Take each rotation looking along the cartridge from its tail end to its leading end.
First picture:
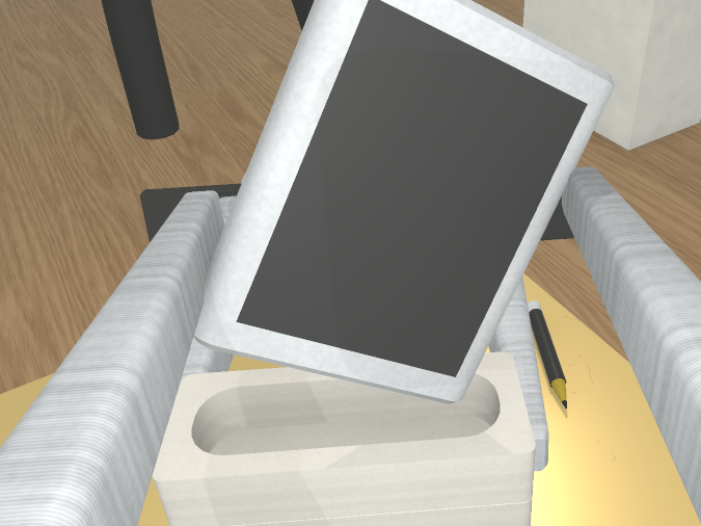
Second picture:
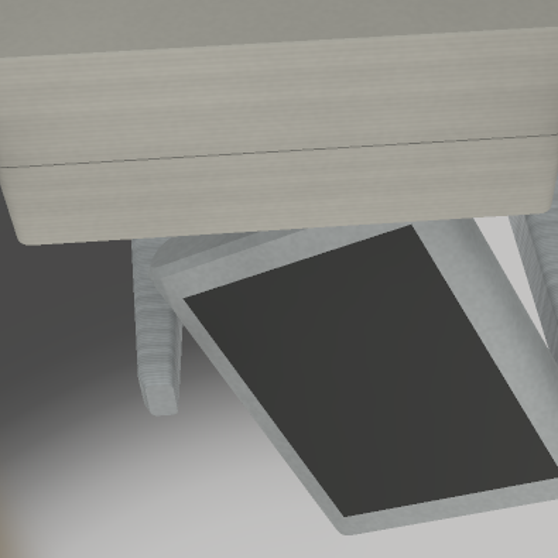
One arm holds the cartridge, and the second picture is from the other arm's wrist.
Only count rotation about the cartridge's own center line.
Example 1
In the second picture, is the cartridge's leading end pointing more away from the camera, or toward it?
Toward

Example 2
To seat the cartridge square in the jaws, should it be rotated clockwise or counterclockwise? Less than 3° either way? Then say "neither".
Clockwise
